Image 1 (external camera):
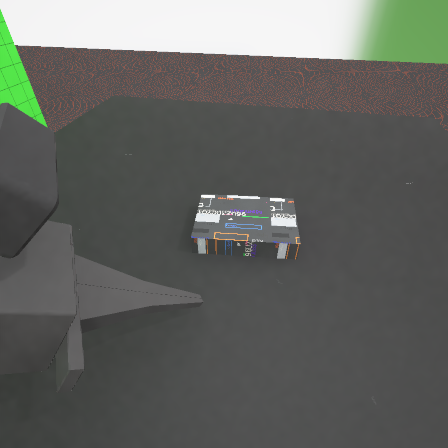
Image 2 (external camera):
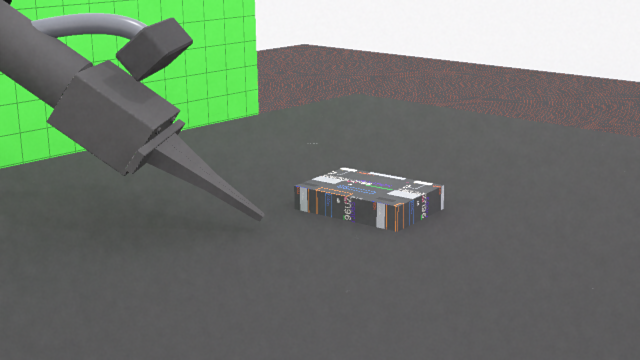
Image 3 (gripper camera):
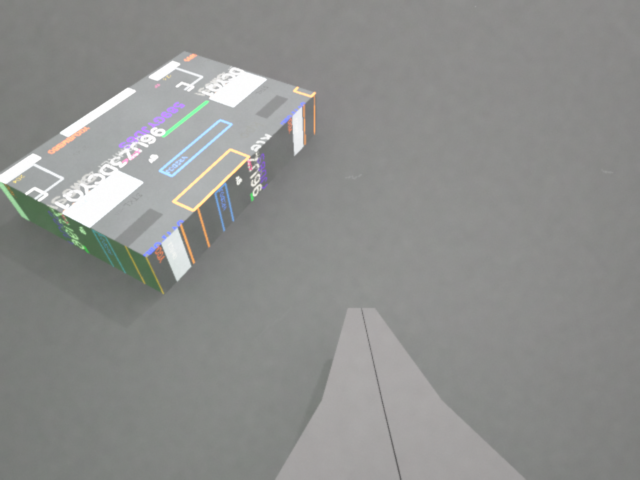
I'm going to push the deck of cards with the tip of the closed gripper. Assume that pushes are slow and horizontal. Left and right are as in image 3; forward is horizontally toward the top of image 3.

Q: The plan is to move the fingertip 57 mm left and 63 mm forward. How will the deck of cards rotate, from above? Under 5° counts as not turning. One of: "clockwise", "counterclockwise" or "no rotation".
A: no rotation
